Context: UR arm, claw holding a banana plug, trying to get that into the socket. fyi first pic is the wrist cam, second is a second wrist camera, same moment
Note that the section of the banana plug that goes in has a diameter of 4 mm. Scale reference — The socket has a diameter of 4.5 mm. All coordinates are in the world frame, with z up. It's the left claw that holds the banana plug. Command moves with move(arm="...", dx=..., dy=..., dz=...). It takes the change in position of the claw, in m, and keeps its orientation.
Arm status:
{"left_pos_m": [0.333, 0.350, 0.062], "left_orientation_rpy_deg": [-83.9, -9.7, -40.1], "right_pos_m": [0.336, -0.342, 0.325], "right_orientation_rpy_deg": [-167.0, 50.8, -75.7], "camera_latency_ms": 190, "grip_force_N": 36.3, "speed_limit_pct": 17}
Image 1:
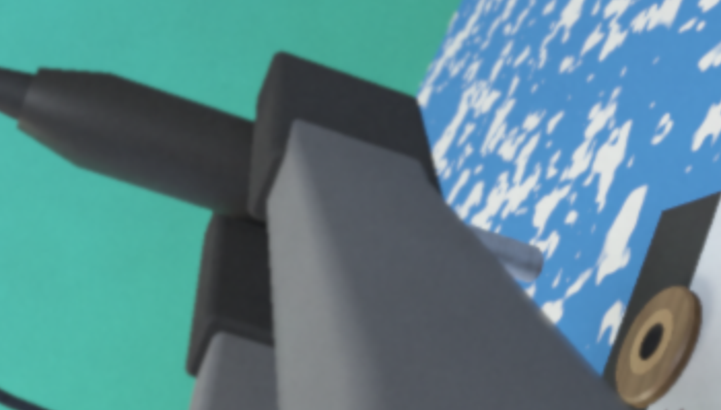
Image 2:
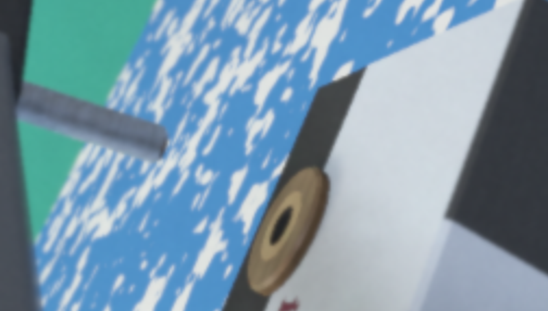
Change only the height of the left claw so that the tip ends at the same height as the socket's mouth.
move(arm="left", dx=0.000, dy=0.000, dz=-0.014)

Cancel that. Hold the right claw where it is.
move(arm="right", dx=0.000, dy=0.000, dz=0.000)
